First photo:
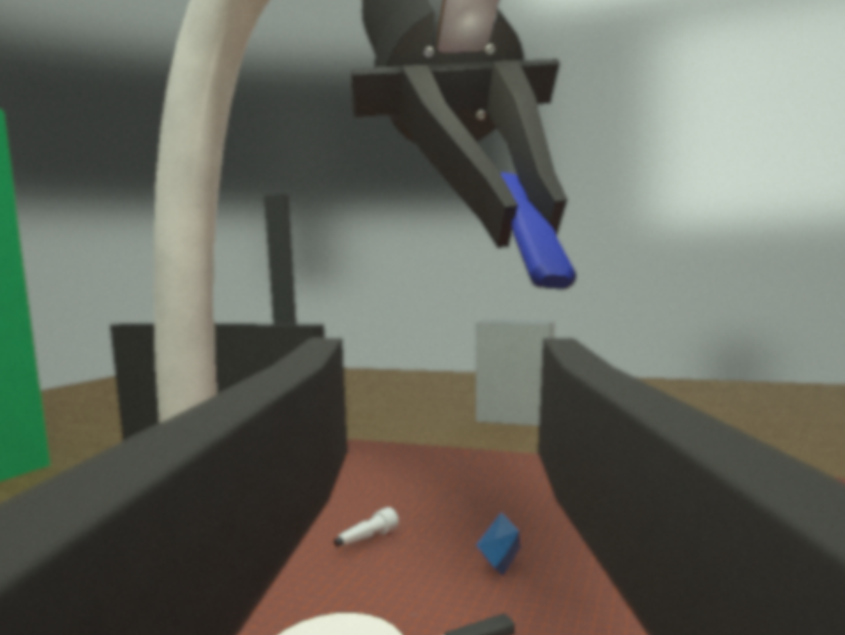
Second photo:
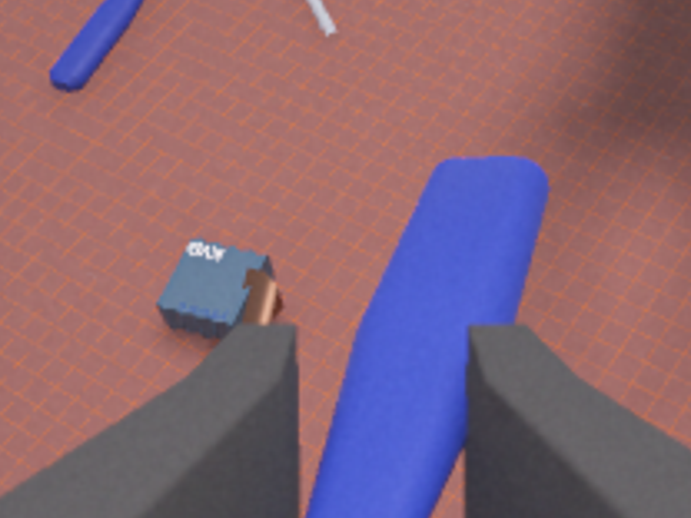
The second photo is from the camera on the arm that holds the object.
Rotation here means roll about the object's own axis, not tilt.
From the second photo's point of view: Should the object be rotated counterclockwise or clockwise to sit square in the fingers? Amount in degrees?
7° clockwise

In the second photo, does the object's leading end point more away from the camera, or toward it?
Away

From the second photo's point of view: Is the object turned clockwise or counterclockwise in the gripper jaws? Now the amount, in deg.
7° counterclockwise

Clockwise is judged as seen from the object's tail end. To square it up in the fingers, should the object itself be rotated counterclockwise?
No

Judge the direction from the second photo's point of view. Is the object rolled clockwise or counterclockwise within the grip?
Counterclockwise
